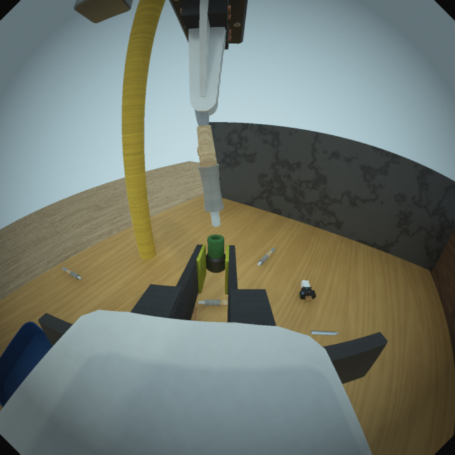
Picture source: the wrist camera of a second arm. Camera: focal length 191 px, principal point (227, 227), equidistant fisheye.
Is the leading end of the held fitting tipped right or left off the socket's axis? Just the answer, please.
right

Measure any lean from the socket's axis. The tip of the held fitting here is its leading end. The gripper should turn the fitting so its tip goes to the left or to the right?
So the tip goes to the left.

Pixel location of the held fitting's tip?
(216, 225)

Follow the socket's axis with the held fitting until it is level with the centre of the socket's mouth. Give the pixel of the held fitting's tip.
(216, 236)

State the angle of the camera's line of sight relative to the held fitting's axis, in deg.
65°

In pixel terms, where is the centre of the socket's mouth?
(215, 237)

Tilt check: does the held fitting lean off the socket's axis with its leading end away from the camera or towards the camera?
away

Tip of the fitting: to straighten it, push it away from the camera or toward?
Toward

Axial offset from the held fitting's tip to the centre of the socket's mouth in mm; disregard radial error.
8 mm

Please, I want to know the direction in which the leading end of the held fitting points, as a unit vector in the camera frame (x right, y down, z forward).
[0.10, 0.89, 0.44]

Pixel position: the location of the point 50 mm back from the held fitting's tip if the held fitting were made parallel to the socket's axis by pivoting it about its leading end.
(217, 143)

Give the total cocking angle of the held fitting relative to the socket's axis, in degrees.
8°
